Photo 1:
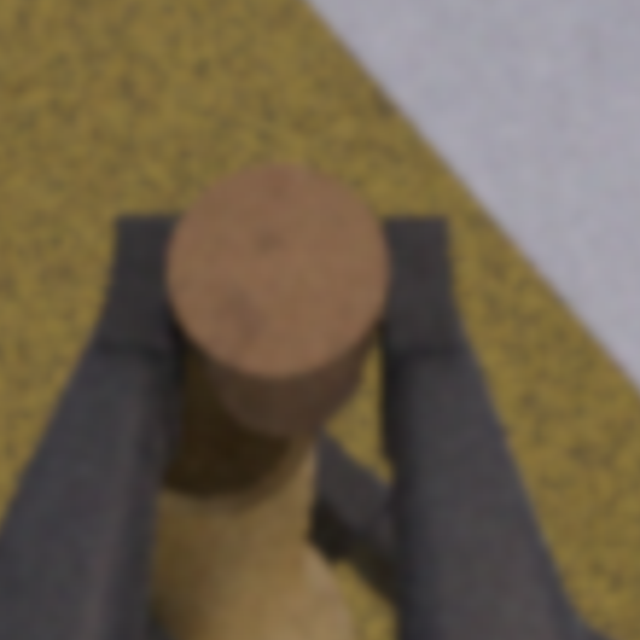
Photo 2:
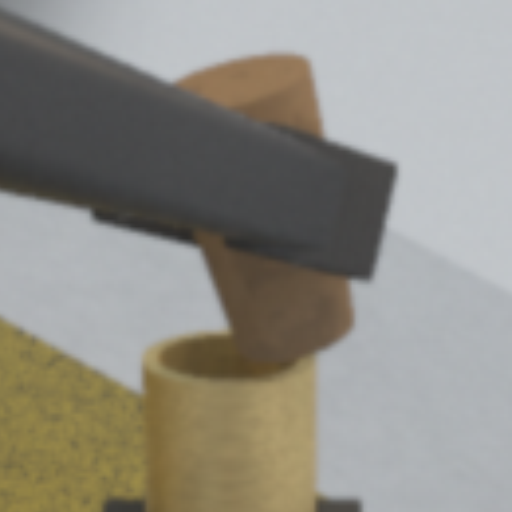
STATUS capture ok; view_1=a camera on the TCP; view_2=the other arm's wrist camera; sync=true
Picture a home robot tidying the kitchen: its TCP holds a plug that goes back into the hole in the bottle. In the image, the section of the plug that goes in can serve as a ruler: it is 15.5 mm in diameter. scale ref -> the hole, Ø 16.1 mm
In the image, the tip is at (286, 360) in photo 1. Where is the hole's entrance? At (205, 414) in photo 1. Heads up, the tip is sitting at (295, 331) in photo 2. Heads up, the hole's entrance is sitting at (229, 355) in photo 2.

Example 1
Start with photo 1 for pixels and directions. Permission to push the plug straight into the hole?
No. Tilt the plug's back end 3 deg right and 16 deg away from the camera, pivoting on its tip. Shift the plug 6.8 mm left and 3.6 mm toward the camera. Then slide it straight in.
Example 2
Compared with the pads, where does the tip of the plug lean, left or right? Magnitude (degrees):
0 deg
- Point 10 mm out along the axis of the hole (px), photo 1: (206, 357)
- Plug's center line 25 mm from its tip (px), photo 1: (278, 280)
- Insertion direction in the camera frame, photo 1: [-0.06, 0.60, 0.79]
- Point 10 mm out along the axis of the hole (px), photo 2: (228, 269)
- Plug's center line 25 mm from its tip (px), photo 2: (239, 115)
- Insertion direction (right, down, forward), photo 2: [0.00, 0.94, 0.34]
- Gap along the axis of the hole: 3.6 mm
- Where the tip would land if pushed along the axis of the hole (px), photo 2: (295, 363)
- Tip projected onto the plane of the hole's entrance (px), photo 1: (285, 380)
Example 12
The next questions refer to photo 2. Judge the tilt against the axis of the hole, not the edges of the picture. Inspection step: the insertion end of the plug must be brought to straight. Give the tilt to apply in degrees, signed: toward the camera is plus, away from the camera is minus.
8°
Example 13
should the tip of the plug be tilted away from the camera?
no
